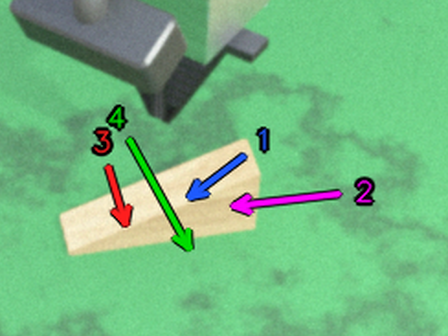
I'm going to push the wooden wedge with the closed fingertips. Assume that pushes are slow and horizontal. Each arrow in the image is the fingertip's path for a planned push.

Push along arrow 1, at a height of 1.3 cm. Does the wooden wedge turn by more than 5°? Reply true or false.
true
